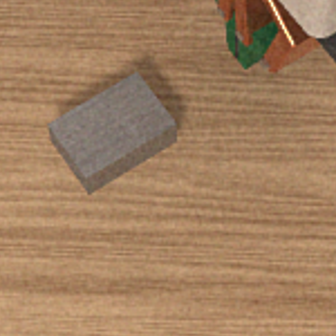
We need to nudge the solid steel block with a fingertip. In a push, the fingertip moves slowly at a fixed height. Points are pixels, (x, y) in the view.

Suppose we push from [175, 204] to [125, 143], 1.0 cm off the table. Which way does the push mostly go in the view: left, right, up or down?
up

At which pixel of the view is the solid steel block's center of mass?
[113, 132]

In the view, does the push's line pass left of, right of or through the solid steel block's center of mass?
Through it

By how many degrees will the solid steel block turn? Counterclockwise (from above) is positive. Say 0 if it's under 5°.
0
